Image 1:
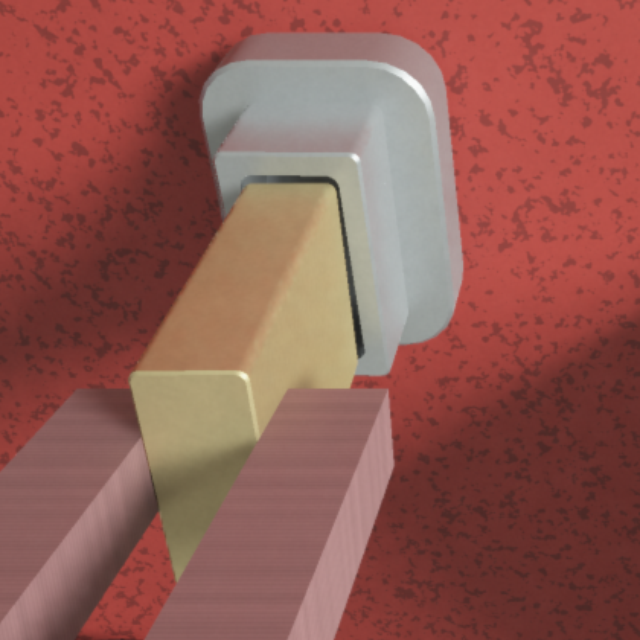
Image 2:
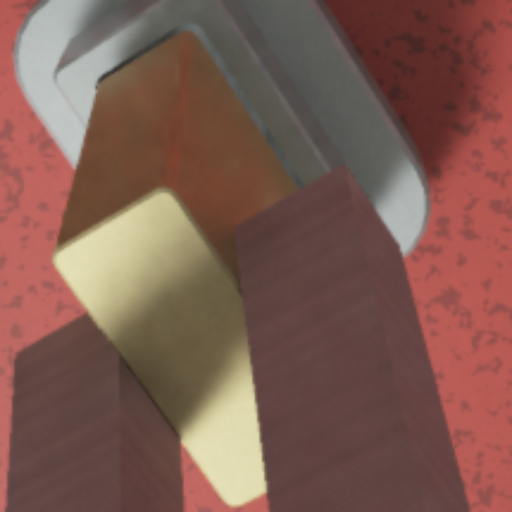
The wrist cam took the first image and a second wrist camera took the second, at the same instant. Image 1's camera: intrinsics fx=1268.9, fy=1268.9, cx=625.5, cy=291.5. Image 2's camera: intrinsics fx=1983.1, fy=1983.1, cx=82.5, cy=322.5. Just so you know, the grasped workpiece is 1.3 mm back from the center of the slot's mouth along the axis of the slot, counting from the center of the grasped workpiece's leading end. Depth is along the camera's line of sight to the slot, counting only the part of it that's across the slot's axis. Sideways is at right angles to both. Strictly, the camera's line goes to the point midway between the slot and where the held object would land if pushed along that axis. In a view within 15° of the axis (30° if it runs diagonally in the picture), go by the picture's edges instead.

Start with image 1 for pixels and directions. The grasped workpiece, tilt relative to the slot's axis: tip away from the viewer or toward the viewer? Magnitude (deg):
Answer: Away, 5°
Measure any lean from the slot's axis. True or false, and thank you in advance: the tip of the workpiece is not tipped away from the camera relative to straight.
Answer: False
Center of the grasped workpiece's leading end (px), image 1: (303, 279)
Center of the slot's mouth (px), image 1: (305, 271)
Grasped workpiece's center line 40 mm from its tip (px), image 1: (216, 473)
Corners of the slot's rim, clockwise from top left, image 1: (238, 175), (337, 175), (366, 359), (275, 358)
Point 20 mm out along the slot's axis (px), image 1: (261, 365)
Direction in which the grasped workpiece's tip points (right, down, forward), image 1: [-0.01, -0.49, 0.87]
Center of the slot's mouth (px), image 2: (218, 166)
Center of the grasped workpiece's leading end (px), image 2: (216, 167)
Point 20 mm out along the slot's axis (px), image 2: (211, 226)
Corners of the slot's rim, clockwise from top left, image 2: (89, 83), (193, 15), (345, 247), (241, 309)
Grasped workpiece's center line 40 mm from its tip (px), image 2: (201, 342)
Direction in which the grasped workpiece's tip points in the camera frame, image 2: [0.09, -0.42, 0.90]
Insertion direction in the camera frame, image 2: [0.09, -0.34, 0.93]
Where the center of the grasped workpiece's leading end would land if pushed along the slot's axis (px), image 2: (216, 163)
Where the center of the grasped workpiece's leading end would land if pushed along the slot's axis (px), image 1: (305, 273)
